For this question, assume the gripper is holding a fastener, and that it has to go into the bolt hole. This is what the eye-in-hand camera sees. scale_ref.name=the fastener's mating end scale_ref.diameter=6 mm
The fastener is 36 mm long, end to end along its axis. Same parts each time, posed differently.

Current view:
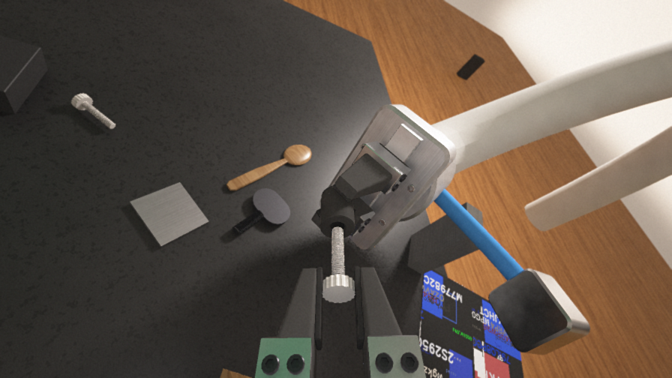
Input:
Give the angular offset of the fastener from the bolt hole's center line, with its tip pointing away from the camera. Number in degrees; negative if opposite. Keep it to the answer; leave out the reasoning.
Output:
0
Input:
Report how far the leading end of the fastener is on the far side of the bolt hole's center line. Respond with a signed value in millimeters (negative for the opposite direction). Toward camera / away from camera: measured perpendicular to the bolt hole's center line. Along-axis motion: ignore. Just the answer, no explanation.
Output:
0.0
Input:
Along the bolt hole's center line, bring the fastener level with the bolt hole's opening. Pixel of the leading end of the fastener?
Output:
(337, 228)
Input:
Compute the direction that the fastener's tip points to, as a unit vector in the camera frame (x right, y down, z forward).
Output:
[-0.01, -0.65, 0.76]

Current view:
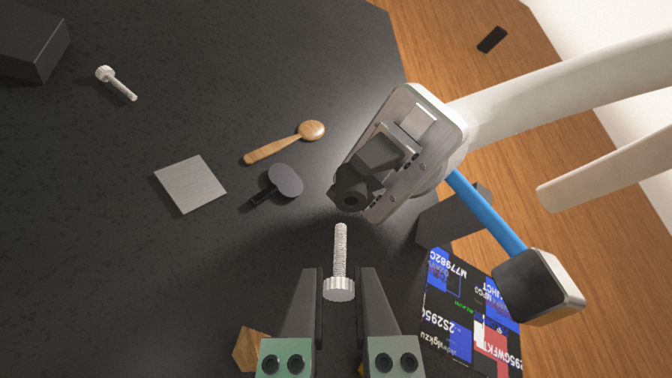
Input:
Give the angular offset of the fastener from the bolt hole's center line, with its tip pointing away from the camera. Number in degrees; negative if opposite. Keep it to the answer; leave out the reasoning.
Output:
-2
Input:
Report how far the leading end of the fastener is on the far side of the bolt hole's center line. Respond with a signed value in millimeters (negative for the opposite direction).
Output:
-1.1
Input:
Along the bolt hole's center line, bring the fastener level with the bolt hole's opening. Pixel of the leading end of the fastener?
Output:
(341, 201)
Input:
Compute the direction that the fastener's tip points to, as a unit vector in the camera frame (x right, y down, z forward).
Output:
[0.04, -0.73, 0.68]

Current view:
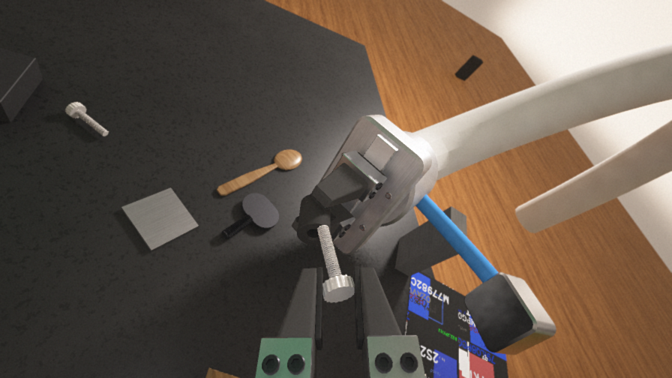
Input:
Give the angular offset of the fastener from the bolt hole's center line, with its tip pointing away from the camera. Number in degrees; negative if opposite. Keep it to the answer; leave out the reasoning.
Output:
-4
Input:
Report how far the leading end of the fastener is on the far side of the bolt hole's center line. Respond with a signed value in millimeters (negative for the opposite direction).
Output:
-12.2
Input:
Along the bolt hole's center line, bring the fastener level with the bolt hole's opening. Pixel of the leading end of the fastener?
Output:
(323, 220)
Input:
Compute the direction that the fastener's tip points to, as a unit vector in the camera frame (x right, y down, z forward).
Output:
[-0.23, -0.70, 0.68]

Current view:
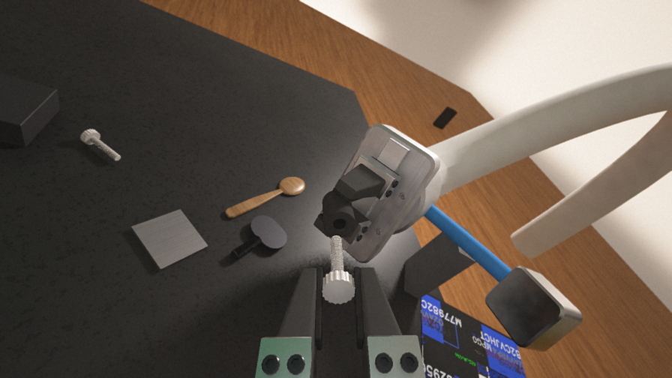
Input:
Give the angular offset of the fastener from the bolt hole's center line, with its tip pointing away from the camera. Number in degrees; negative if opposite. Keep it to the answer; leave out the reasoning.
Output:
+4
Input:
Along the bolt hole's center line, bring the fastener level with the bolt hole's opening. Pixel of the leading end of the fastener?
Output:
(334, 225)
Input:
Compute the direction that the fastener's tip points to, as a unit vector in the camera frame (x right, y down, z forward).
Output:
[-0.03, -0.45, 0.89]

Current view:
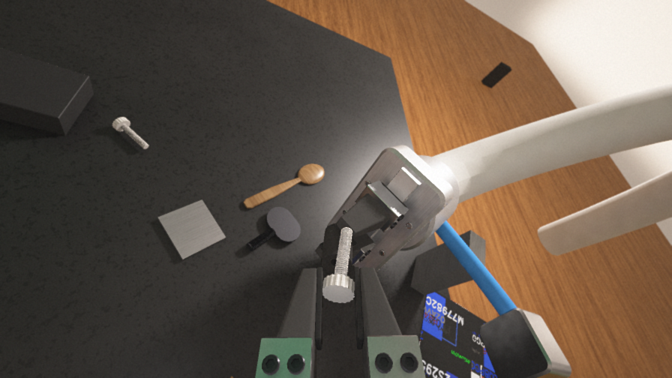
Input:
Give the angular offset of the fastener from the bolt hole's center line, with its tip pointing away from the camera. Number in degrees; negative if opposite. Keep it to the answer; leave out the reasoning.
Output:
0
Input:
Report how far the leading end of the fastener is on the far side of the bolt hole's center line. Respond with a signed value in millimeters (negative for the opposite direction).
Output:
-30.0
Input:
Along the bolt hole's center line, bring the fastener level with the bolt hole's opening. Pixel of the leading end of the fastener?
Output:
(346, 230)
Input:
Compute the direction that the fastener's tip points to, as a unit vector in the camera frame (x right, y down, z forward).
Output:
[0.13, -0.64, 0.76]

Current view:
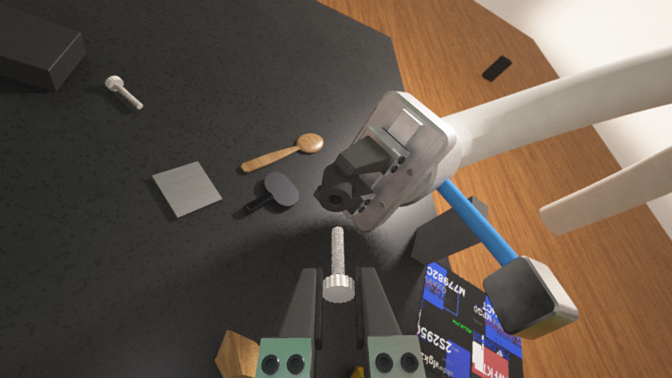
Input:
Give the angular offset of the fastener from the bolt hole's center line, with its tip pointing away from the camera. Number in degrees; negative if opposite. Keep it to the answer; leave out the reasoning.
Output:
+1
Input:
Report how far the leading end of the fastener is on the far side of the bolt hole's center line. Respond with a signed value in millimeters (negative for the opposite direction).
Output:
+2.5
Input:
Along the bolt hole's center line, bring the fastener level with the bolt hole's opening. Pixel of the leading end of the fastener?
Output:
(339, 204)
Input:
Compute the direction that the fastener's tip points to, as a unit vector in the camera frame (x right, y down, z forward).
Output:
[-0.01, -0.65, 0.76]
